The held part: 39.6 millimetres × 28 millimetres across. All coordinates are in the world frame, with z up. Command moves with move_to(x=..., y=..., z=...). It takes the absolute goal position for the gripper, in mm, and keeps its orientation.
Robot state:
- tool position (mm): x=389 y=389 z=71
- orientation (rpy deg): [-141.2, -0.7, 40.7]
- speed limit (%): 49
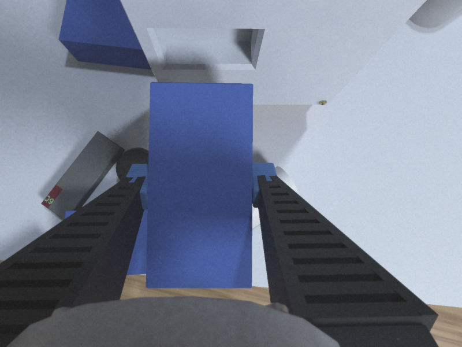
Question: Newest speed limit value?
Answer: 49%

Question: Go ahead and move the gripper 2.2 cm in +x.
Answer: move_to(x=411, y=389, z=71)
